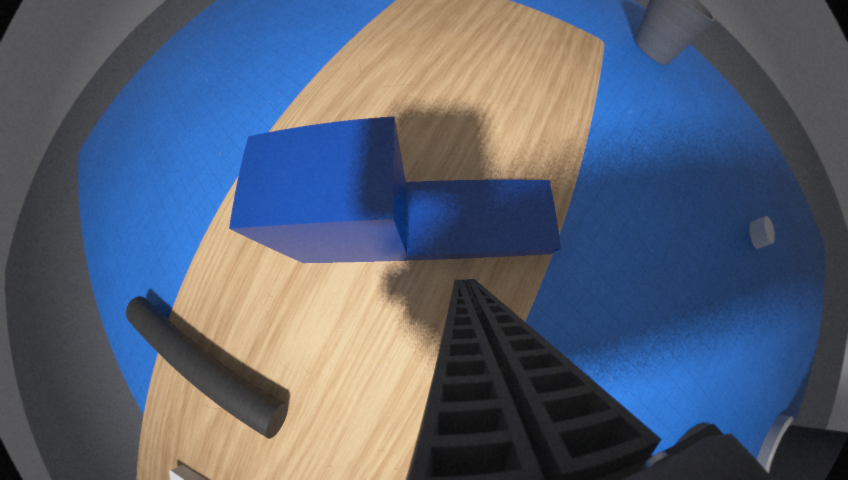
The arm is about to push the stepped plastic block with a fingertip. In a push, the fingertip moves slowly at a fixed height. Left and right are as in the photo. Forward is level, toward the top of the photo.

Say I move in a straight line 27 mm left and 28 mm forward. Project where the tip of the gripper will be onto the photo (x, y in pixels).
[415, 235]

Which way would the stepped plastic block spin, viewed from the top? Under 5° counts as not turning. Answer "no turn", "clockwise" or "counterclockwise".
counterclockwise

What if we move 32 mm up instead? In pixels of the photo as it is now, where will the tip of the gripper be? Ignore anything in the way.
[473, 278]

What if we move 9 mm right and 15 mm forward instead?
[480, 258]
